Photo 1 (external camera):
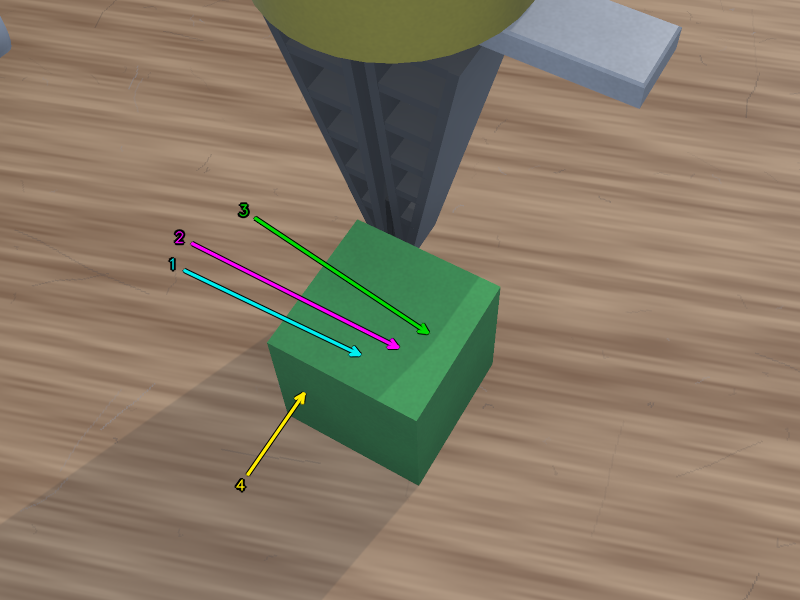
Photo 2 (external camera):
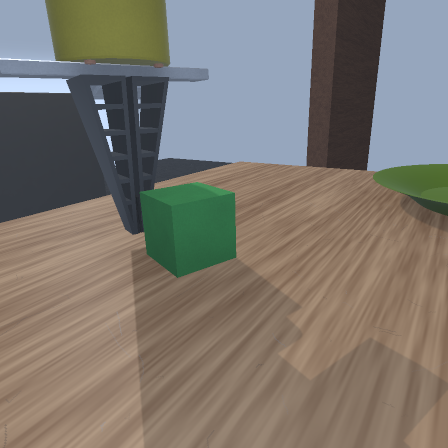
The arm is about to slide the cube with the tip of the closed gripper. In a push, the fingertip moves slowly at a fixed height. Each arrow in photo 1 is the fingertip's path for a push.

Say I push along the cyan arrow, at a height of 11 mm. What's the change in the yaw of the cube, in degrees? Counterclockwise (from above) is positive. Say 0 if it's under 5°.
0
